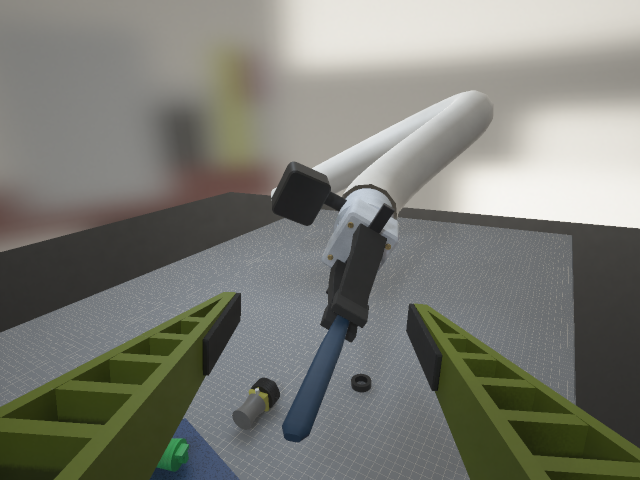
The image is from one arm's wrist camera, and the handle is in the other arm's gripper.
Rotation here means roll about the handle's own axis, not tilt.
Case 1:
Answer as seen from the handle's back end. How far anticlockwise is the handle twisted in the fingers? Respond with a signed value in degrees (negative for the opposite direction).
-32
